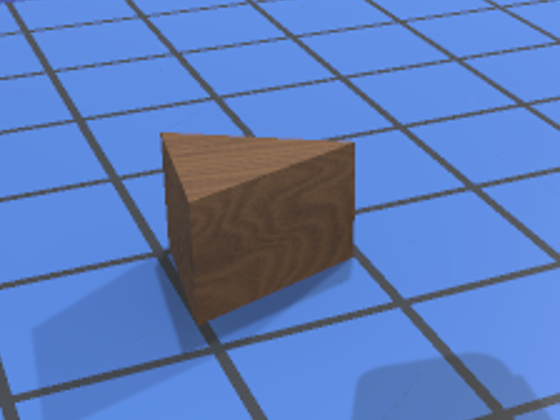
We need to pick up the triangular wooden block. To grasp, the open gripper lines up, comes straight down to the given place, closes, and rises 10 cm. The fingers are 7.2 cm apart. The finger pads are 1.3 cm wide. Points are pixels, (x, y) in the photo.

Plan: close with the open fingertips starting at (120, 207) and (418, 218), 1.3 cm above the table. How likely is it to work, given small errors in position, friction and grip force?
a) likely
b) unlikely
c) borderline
a
